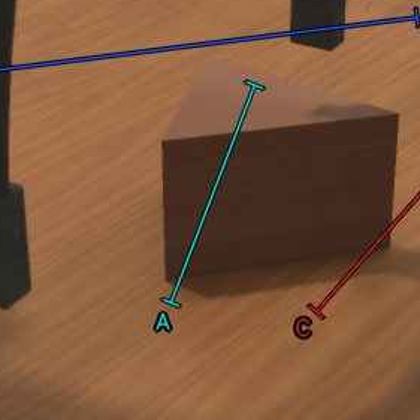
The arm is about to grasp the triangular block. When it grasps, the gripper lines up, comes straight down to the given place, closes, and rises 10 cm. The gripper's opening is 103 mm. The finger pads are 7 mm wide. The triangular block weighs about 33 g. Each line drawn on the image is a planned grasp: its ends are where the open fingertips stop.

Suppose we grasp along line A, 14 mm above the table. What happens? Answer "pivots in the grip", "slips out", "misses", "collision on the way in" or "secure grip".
secure grip
